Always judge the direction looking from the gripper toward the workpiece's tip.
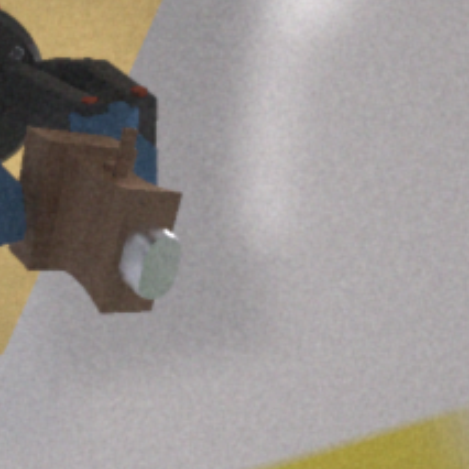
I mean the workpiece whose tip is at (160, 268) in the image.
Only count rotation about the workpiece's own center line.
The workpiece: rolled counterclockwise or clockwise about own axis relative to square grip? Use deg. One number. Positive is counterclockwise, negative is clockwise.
+18

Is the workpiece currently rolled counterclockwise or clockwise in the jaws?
Counterclockwise
